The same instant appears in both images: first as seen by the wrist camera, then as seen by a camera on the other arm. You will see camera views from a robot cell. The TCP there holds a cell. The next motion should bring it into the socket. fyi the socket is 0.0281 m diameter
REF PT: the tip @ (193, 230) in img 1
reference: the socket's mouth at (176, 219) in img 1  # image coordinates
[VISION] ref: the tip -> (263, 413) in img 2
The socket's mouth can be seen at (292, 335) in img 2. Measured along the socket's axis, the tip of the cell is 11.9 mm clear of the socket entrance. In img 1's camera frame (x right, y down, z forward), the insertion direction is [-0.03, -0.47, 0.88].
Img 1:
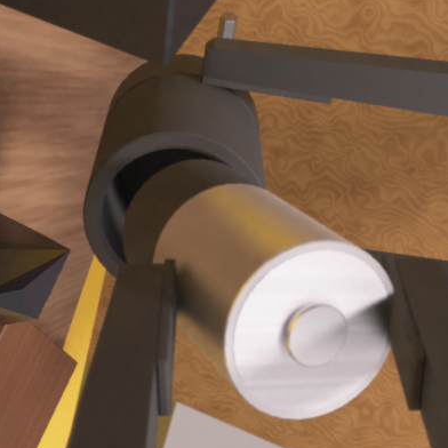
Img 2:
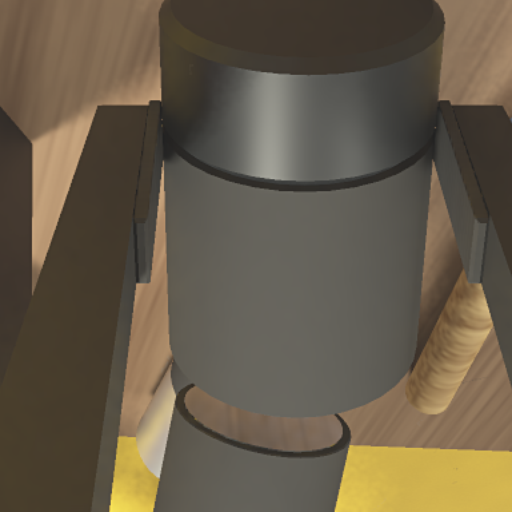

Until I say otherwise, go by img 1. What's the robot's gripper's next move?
Tilt the cell's rear end 20° to the left and 10° away from the viewer, pivoting on its tip. Move the cell 3 mm to the left and 4 mm away from the viewer. Then slide it straight in.
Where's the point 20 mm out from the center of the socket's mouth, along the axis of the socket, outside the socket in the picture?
(172, 269)
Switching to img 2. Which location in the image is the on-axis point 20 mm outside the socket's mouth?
(289, 441)
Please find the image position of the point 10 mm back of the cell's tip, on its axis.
(250, 477)
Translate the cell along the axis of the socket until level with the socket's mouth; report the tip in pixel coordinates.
(264, 348)
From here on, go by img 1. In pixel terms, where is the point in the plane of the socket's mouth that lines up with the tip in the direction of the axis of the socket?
(194, 203)
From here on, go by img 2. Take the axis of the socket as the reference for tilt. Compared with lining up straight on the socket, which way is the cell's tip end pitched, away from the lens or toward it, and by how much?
Away from the lens, 19°
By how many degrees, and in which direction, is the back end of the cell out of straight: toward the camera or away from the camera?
19°, toward the camera
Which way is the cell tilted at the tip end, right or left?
Right
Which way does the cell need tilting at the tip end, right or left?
Left
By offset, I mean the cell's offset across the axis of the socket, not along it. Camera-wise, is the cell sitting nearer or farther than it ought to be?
nearer
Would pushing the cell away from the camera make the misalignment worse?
No
